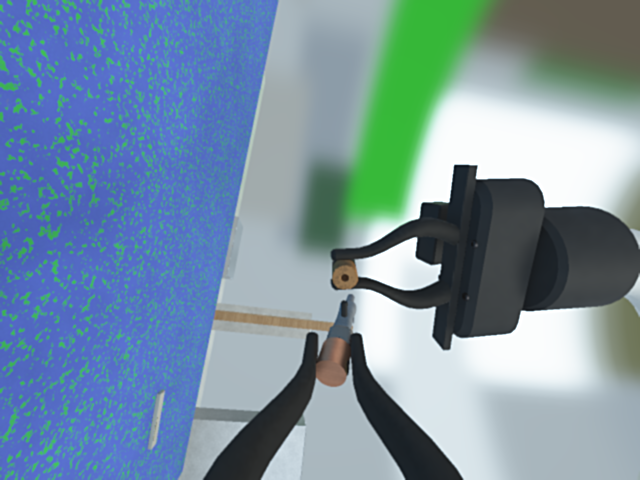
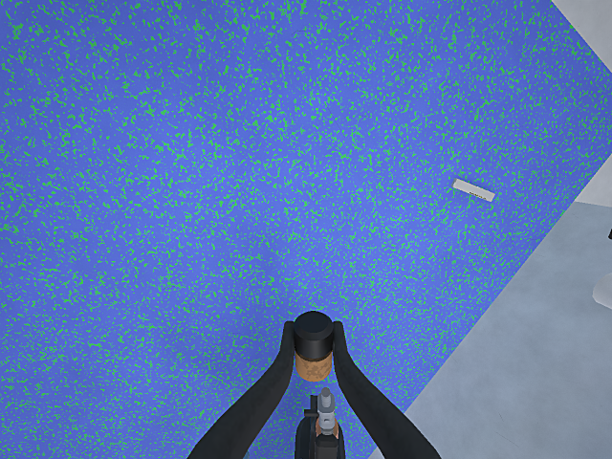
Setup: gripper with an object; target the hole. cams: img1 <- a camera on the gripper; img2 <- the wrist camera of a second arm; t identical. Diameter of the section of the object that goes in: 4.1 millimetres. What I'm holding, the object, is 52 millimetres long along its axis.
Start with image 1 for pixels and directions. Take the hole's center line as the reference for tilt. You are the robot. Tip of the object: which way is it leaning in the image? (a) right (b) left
a
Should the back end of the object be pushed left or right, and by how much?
Right, 11.6°
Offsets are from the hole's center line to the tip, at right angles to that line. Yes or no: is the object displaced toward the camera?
No
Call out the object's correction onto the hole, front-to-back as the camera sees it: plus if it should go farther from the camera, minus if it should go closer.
-5.4 mm
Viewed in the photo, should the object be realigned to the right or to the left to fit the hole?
Left
